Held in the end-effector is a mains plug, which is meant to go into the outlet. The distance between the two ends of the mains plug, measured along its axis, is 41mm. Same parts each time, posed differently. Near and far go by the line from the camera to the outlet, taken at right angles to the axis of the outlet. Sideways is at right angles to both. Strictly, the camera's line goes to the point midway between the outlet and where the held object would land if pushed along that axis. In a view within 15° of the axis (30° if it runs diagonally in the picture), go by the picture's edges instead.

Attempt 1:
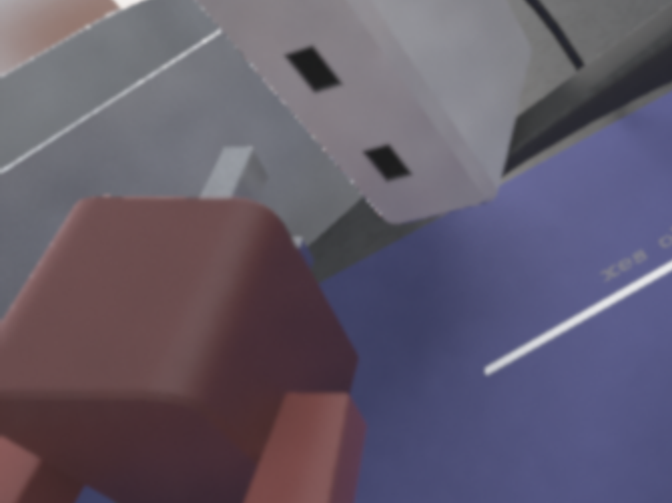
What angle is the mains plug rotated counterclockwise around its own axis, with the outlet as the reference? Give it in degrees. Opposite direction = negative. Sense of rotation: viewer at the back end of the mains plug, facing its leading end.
-22
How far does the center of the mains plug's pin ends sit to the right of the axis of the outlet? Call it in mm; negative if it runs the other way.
-4
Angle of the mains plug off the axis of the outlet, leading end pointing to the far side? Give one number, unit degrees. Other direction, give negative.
-4
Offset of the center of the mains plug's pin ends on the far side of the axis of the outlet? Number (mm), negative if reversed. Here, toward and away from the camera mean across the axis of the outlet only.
5
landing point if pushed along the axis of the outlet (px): (318, 126)

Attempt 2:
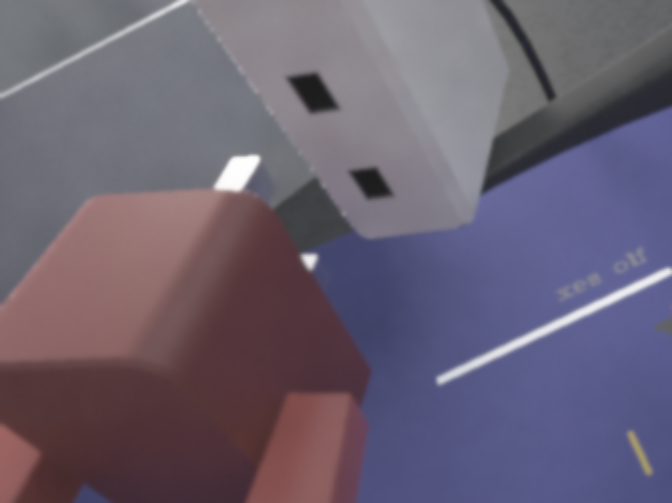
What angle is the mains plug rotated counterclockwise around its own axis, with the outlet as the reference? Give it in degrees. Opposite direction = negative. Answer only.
-6
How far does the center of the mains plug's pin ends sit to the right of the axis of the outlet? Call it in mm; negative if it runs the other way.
-3
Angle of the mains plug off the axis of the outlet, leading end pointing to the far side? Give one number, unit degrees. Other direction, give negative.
2
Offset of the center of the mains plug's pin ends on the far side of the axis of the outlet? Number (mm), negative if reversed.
2
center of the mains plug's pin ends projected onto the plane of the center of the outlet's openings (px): (325, 143)

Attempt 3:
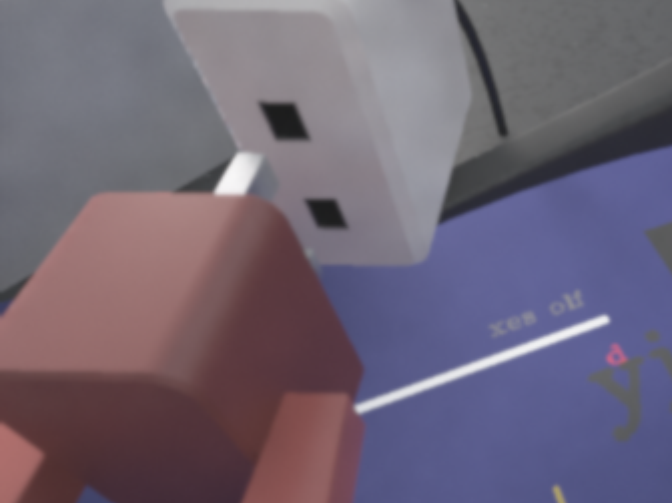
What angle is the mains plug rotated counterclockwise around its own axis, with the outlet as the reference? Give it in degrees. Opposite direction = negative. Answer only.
0
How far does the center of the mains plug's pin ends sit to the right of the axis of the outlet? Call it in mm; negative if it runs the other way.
0
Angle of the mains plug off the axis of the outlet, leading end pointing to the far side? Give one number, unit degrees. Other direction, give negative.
0
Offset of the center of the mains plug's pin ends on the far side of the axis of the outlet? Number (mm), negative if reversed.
0
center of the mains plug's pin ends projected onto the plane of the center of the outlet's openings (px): (307, 171)
